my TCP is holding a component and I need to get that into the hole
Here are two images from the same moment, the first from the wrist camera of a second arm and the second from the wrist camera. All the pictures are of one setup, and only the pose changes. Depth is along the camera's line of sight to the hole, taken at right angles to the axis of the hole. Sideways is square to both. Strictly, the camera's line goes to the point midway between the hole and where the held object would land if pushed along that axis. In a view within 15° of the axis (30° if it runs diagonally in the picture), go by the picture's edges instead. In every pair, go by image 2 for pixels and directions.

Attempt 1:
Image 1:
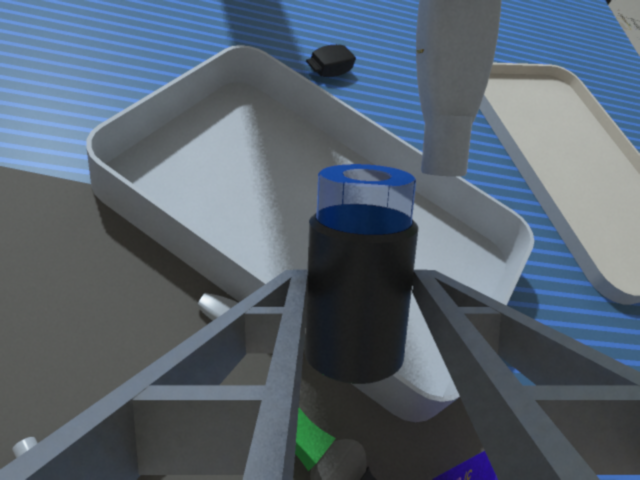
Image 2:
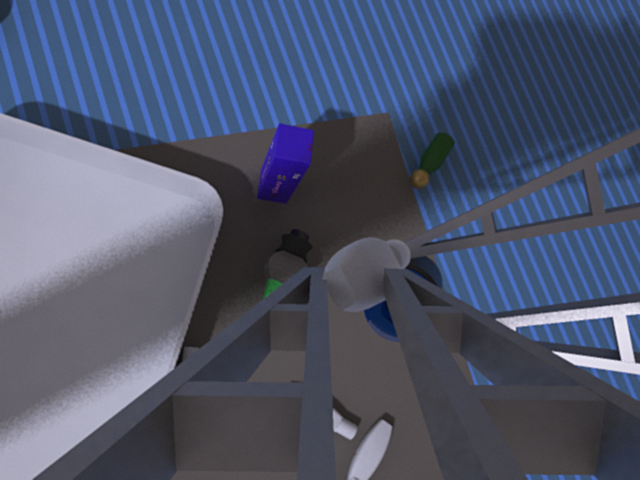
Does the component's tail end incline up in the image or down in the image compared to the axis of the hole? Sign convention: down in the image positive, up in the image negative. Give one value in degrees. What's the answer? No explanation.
2
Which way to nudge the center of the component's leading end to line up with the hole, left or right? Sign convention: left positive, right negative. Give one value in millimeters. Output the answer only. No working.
-1
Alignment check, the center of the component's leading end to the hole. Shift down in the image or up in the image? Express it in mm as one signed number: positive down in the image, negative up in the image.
15
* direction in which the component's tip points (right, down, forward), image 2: [0.35, -0.11, 0.93]
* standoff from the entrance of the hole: 1 mm

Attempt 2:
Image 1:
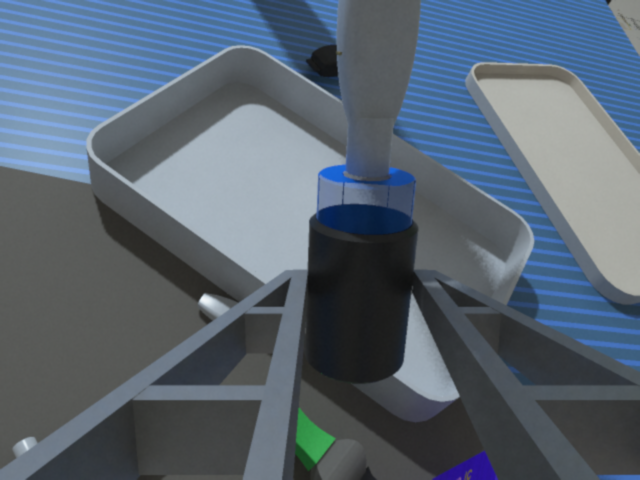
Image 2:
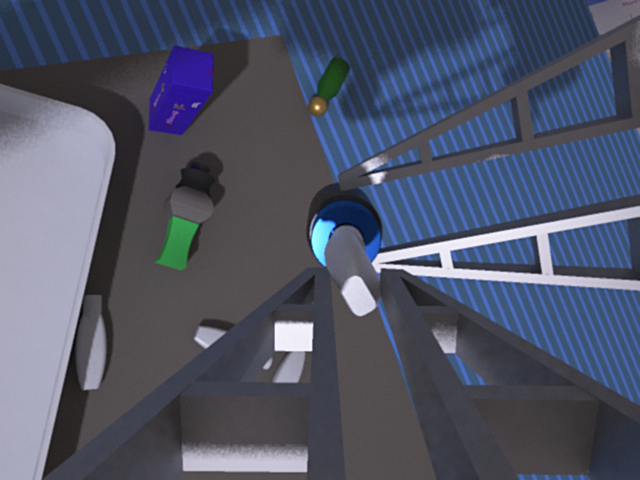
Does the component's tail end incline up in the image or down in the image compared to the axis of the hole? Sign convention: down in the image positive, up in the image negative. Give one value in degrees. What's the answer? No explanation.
0
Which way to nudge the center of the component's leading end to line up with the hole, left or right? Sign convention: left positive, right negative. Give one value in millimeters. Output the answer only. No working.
0
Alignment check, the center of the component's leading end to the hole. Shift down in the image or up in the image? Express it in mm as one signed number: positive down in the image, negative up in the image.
0
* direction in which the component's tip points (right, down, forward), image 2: [-0.01, -0.22, 0.98]
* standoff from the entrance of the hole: 1 mm

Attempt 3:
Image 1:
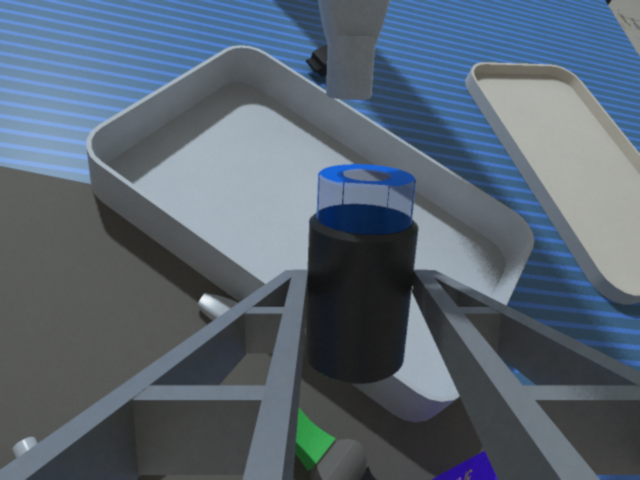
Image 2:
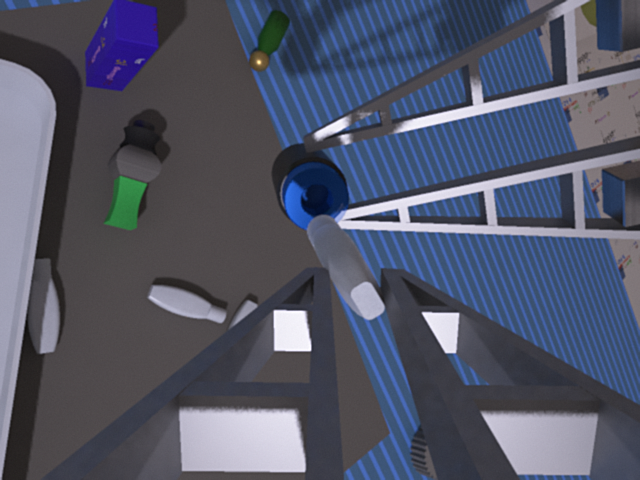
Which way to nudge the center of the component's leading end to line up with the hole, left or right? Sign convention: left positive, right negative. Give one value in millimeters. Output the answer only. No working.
-3
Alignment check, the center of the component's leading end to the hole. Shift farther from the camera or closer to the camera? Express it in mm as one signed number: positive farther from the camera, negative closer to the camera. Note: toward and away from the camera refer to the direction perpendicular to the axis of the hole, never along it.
-4
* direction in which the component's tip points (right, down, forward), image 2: [-0.18, -0.30, 0.94]
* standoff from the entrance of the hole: 15 mm

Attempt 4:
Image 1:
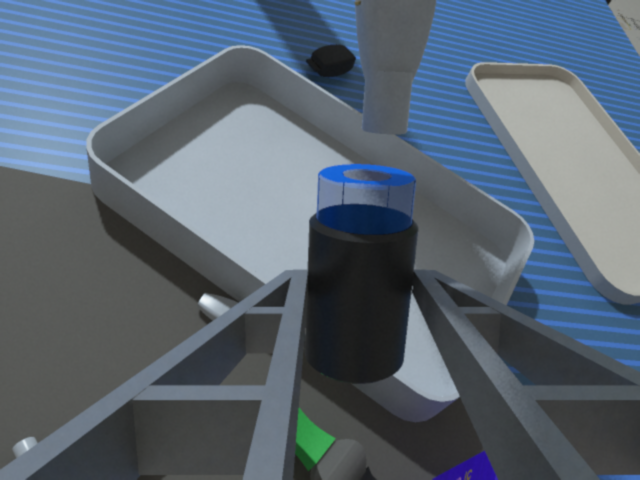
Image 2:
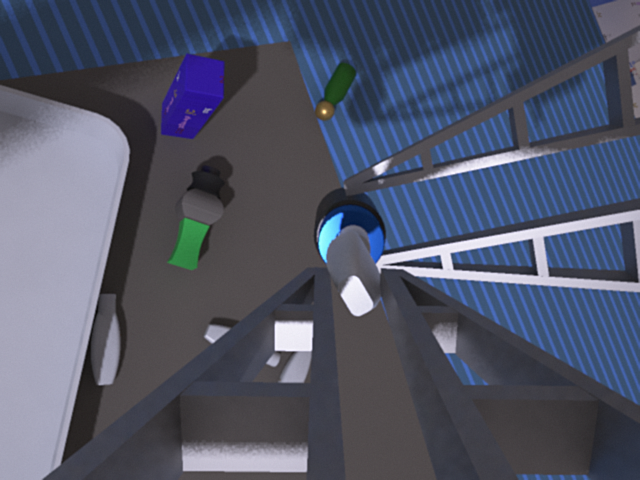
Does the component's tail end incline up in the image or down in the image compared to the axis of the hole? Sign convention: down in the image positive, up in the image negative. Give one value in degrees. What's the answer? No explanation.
0
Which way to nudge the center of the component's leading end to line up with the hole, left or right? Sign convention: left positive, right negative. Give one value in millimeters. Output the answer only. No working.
0
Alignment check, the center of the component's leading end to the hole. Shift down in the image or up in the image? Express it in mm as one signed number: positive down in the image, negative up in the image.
3
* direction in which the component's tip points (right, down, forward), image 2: [0.04, -0.22, 0.97]
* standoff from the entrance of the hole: 9 mm
